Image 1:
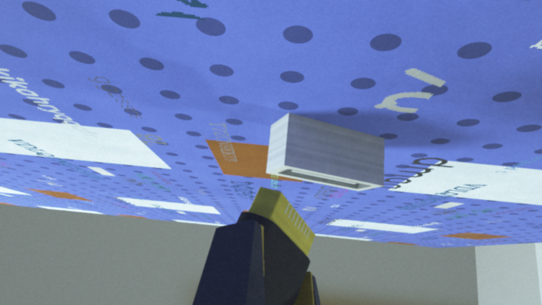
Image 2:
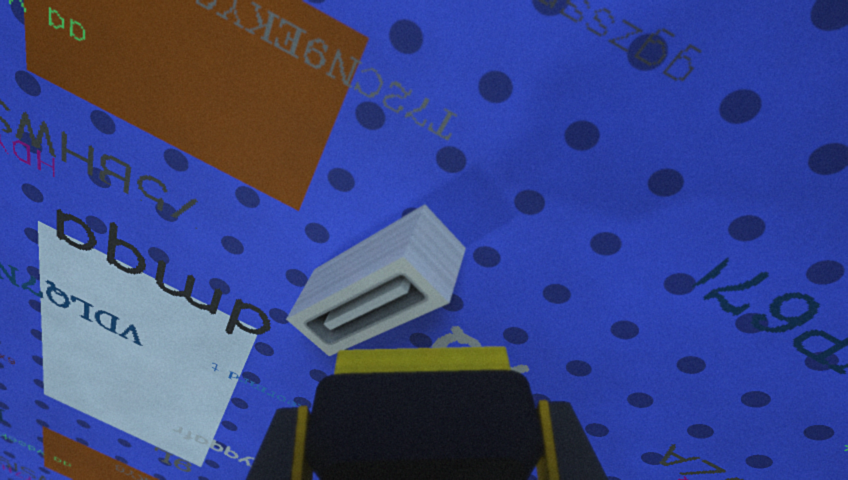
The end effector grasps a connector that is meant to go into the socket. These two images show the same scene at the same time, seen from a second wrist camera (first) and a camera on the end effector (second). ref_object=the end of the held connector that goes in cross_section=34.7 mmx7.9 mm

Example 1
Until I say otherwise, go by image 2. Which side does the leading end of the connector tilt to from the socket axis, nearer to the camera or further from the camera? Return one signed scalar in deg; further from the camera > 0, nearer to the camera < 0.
16.6

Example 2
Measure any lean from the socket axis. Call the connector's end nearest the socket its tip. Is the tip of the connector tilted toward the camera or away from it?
away

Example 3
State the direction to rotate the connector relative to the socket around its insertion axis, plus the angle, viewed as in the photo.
counterclockwise, 39.4°

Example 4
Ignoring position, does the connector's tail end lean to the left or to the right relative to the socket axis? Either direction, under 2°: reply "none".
Right

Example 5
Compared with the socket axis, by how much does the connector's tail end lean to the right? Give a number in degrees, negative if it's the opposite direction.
10.7

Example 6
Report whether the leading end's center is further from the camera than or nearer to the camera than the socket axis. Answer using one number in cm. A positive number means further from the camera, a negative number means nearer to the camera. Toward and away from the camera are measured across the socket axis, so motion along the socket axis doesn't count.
-1.05

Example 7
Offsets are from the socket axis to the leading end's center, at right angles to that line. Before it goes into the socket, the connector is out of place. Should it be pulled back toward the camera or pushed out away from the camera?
Pushed out
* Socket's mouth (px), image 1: [325, 179]
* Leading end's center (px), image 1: [290, 212]
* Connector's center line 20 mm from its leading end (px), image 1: [265, 271]
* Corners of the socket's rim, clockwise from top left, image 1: [278, 173], [288, 169], [370, 185], [356, 188]
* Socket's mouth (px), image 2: [362, 311]
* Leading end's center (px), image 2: [422, 362]
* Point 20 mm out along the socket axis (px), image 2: [332, 378]
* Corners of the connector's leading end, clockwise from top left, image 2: [337, 349], [506, 345], [504, 375], [340, 379]
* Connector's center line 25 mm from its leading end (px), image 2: [424, 456]
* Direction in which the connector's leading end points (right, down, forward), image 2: [-0.01, -0.47, 0.89]
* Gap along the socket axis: 1.56 cm
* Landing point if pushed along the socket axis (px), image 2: [438, 309]
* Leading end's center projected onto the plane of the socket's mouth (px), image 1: [294, 167]

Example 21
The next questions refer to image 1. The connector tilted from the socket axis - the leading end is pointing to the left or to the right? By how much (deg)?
Right, 16.9°
